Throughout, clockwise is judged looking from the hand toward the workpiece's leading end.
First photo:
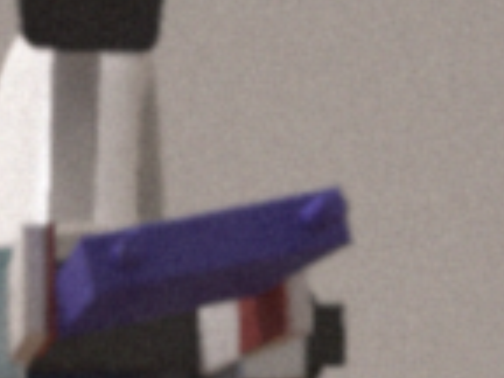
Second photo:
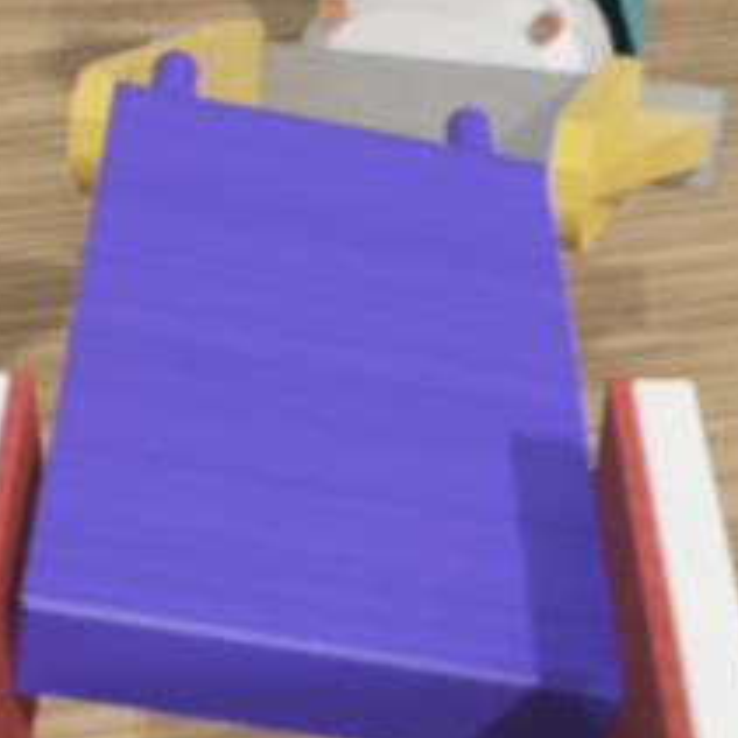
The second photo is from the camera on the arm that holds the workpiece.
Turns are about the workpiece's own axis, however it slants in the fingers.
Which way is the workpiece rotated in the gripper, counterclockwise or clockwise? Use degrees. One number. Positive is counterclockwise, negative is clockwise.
-11.6
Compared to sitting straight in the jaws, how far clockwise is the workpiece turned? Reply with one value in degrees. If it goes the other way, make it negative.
+11.6
